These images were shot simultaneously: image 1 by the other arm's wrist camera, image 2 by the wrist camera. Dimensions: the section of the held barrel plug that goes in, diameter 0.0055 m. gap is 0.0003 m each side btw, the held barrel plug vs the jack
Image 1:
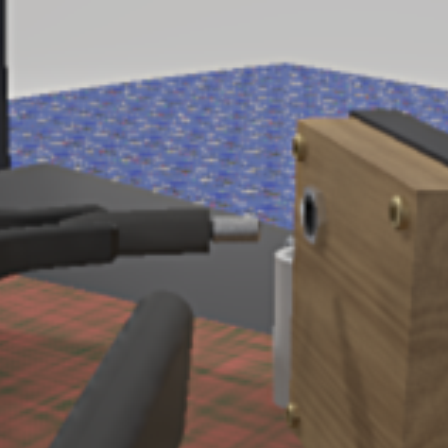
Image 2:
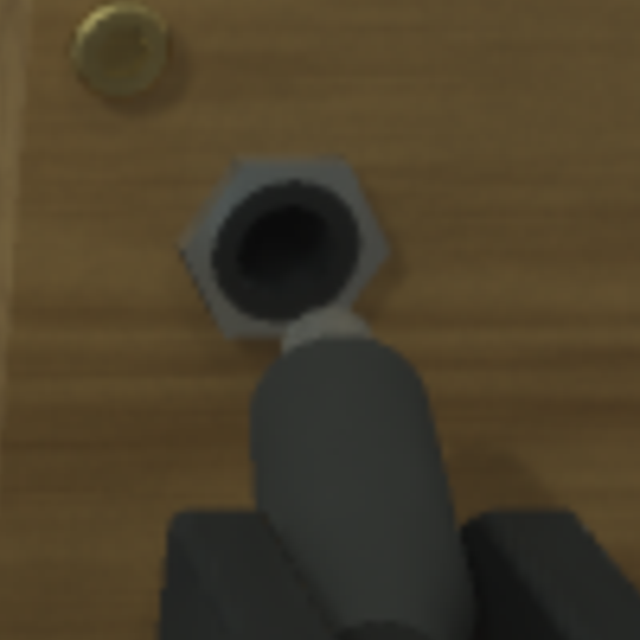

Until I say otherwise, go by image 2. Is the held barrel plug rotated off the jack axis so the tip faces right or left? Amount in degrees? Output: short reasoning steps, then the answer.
Tip at [327, 346]
30 mm back along its center line: [360, 561]
If it were straight, that would be at [488, 553]
The difference has a component of 122.4 px left
At about 20.02 px/mm, that's 122.4 / 20.02 = 6.1 mm
Its tail end leans asin(6.1 / 30) = 12° that way, so its tip points right
Final answer: right, 12°
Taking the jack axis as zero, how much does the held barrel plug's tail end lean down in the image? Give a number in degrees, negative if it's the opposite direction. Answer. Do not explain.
1
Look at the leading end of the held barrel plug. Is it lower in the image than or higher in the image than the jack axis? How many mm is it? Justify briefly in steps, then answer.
Tip at [327, 346], jack at [286, 252]
Gap along the axis ≈ 10.9 mm
Pushed straight in, it lands at [281, 287]
Its miss has a component of 36.1 px down in the image
Scale that way ≈ 15.24 px/mm
Offset = 36.1 / 15.24 = 2.4 mm
Final answer: lower, 2.4 mm
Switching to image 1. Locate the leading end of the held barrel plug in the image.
[260, 228]
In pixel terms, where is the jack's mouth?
[309, 215]
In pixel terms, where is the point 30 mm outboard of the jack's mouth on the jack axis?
[173, 224]
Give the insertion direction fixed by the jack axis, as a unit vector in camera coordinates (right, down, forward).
[0.94, -0.10, 0.33]
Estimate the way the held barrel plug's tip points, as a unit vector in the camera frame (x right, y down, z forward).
[0.99, -0.04, 0.13]
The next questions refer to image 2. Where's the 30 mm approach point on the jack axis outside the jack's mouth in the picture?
[429, 428]
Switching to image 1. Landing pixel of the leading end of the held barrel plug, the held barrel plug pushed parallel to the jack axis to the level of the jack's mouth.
[309, 225]
